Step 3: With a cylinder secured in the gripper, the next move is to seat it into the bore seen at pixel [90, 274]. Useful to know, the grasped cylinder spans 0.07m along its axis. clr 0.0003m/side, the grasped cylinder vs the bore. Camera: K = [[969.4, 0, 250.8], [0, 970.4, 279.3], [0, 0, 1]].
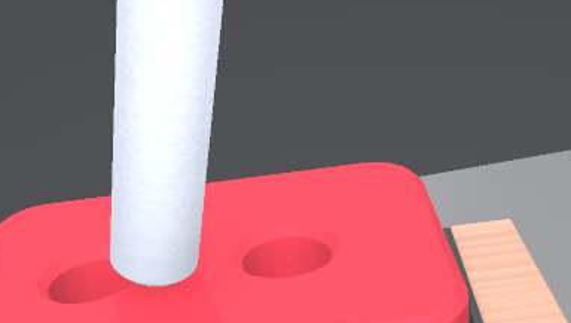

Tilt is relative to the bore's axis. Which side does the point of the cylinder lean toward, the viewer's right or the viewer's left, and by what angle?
The viewer's left, 12°

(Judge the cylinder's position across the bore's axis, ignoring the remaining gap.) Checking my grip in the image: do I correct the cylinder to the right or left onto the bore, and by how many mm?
Left, 7.3 mm

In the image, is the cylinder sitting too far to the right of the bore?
Yes

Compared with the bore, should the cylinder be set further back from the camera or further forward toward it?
Further back

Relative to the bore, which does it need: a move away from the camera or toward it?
away

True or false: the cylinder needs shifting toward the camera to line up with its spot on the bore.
False

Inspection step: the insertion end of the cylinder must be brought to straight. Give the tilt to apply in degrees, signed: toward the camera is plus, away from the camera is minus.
11°

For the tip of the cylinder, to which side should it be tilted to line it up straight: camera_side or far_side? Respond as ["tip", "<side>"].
["tip", "camera_side"]

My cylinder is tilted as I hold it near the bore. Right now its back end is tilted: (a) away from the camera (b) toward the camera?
b
